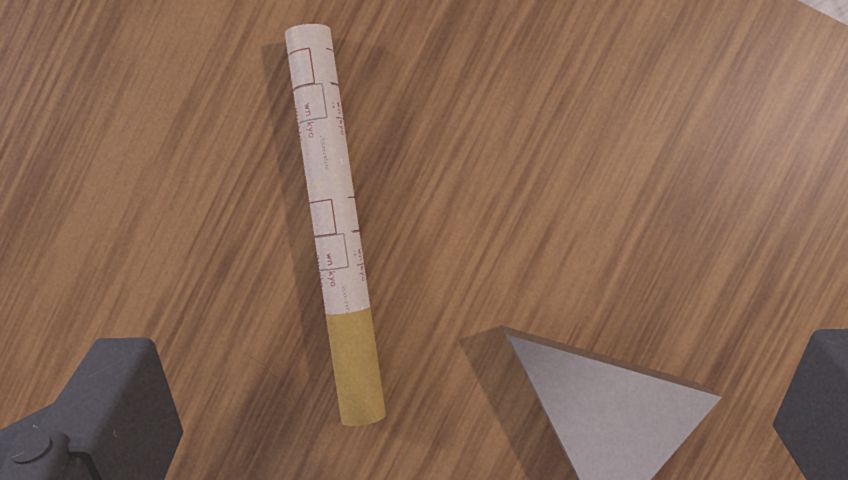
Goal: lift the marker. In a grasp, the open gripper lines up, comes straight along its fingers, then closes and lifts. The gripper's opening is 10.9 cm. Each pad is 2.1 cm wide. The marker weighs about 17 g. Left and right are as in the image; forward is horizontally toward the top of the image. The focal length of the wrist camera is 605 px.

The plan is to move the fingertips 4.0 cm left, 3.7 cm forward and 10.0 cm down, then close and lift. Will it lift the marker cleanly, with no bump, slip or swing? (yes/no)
no

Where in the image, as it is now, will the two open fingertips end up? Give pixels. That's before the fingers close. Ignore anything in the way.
(172, 194) and (494, 191)

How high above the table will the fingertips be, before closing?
2.0 cm

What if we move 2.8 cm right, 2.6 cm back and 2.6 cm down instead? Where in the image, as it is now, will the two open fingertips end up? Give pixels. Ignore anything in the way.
(350, 471) and (841, 465)

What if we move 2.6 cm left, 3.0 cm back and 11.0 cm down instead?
(226, 383) and (528, 379)
